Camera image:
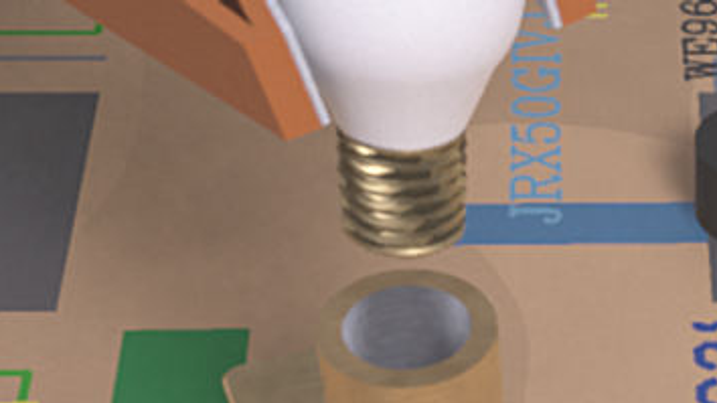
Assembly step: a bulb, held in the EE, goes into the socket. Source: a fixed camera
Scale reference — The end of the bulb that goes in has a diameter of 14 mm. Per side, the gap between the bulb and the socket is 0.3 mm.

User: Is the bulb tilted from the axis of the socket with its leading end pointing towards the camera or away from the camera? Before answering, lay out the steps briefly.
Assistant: If it were straight, the bulb would be seen about 51° from end-on
It's seen about 58° from end-on
Its tail end leans 58 - 51 = 7° away from the camera, so its leading end points towards the camera
Answer: towards
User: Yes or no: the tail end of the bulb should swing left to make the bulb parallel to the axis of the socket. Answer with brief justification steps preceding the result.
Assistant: Leading end at (403, 227)
20 mm back along its center line: (400, 66)
If it were straight, that would be at (386, 79)
The difference has a component of 15.4 px right
At about 9.67 px/mm, that's 15.4 / 9.67 = 1.6 mm
Its tail end leans asin(1.6 / 20) = 5° that way, so its leading end points left
Answer: yes
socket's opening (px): (407, 327)
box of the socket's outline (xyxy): [342, 285, 471, 370]
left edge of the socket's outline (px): (342, 332)
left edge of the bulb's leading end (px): (341, 227)
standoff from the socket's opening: 14.7 mm
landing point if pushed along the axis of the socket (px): (414, 325)
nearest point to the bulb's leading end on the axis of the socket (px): (395, 228)
